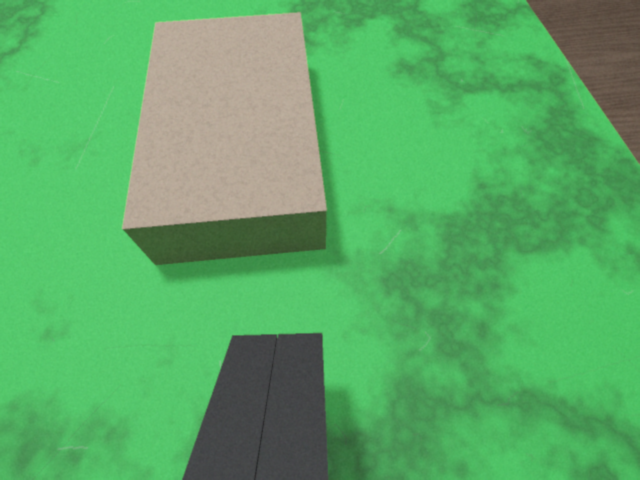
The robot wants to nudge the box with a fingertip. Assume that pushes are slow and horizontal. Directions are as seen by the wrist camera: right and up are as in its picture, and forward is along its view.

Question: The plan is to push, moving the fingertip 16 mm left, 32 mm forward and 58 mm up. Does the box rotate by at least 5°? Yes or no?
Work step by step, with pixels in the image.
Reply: The push goes from (280, 371) to (239, 161).
In the image, it goes mostly up.
The center of mass is at (234, 127). Projected to the push's height, it's at (230, 111).
The push's line passes through the center of mass.
Pushing up, through the center of mass, slides it with almost no turn.
Answer: No

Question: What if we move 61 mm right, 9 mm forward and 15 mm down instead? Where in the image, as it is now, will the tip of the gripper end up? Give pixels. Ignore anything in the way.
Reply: (511, 414)

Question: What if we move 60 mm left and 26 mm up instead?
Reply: (33, 264)
